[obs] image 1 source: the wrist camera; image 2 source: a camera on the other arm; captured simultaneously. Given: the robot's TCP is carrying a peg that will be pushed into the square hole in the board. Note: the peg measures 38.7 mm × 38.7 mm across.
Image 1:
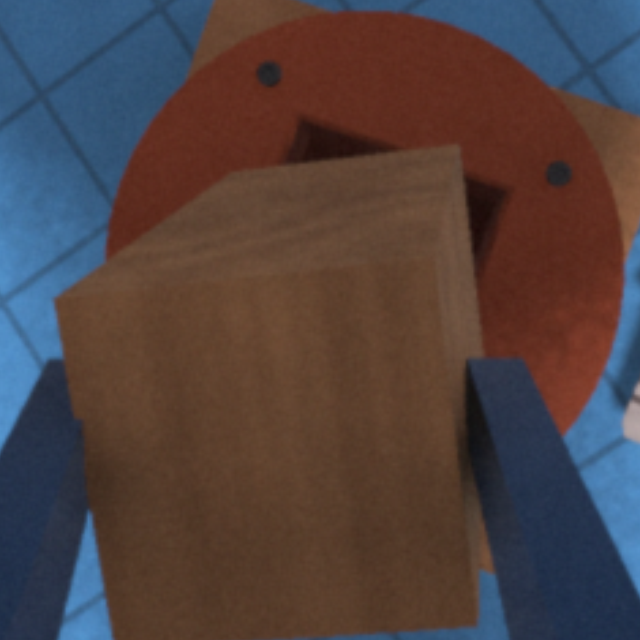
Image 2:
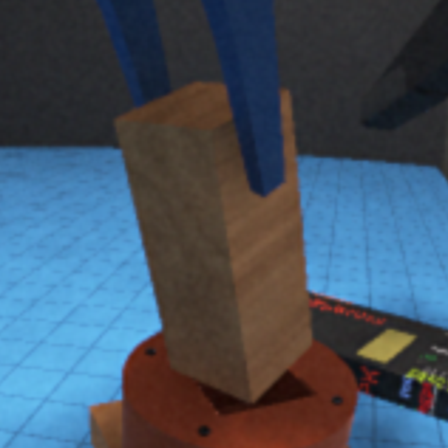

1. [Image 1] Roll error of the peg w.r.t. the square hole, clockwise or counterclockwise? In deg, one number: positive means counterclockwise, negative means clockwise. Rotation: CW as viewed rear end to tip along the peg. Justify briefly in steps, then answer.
Across its tip, its midline runs from (248, 282) to (472, 257)
Matched to the square hole, that would run from (252, 232) to (466, 308)
So it's rolled about 26° counterclockwise
Answer: 26
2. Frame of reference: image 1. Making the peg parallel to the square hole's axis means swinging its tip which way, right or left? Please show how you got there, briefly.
Tip at (359, 270)
50 mm back along its center line: (324, 342)
If it were straight, that would be at (349, 259)
The difference has a component of 25.2 px left
At about 7.35 px/mm, that's 25.2 / 7.35 = 3.4 mm
Its rear end leans asin(3.4 / 50) = 4° that way, so its tip points right
Answer: Left
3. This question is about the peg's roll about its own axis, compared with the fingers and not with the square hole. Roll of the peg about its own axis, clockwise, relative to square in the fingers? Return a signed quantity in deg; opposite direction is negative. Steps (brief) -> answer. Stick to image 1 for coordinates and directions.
Across its tip, its midline runs from (248, 282) to (472, 257)
Square in the fingers, that would run from (247, 267) to (472, 273)
So it's rolled about 8° counterclockwise
Answer: -8
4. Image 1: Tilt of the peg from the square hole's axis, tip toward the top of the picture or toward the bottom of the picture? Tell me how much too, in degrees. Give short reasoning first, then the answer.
Tip at (359, 270)
50 mm back along its center line: (324, 342)
If it were straight, that would be at (349, 259)
The difference has a component of 82.6 px toward the bottom of the picture
At about 7.36 px/mm, that's 82.6 / 7.36 = 11.2 mm
Its rear end leans asin(11.2 / 50) = 13° that way, so its tip points toward the top of the picture
Answer: 13° up
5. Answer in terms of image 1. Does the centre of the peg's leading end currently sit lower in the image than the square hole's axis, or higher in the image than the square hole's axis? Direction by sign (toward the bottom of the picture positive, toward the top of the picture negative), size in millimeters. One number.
2.5
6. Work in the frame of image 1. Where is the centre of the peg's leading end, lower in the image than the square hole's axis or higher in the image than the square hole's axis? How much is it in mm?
2.5 mm lower
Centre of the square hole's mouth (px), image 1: (366, 257)
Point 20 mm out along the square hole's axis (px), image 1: (363, 252)
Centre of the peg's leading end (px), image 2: (241, 356)
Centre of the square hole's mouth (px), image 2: (246, 375)
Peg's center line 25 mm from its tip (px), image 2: (233, 302)
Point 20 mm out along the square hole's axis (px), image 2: (251, 331)
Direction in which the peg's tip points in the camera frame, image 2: [0.16, 0.80, 0.59]
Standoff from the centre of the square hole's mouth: 9.5 mm
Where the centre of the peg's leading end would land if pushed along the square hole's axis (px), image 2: (239, 377)
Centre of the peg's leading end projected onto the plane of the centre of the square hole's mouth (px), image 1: (360, 271)
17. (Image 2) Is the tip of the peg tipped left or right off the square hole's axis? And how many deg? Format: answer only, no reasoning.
11° right
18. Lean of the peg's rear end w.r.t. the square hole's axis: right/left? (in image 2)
Left
